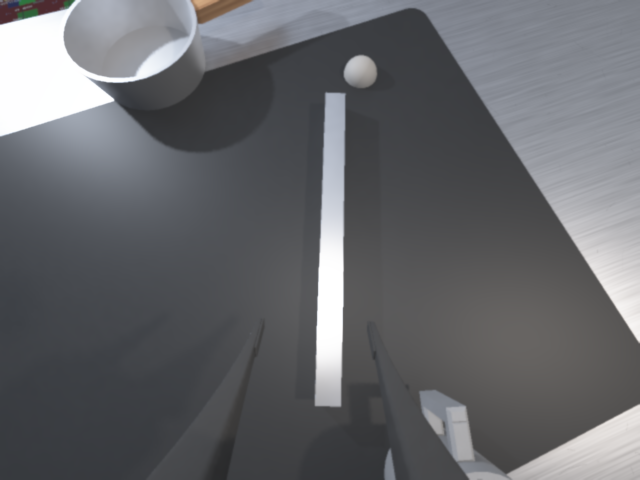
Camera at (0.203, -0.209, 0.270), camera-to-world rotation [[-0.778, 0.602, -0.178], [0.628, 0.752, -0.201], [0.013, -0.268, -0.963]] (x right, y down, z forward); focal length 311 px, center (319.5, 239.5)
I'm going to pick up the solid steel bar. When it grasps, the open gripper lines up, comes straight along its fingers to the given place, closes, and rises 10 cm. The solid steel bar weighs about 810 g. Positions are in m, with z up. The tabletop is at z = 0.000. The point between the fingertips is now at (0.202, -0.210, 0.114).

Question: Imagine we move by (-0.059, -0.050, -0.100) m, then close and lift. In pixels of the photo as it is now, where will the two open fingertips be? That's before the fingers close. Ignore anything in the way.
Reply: (303, 232) and (361, 233)

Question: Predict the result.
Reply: It's held firmly, and lifts cleanly.

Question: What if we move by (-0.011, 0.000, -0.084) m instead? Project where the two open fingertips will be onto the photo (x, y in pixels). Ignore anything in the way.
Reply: (293, 314) and (360, 316)

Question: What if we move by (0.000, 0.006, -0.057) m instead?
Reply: (283, 330) and (359, 332)

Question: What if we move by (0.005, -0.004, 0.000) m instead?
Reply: (250, 321) and (353, 324)

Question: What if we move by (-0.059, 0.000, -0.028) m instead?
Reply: (351, 259) and (433, 261)

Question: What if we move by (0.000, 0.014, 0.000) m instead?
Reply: (282, 346) and (386, 348)

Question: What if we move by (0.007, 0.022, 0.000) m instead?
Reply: (280, 369) and (387, 372)

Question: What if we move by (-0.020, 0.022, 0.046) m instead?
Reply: (330, 334) and (475, 337)

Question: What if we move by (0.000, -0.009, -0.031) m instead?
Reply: (264, 311) and (349, 313)
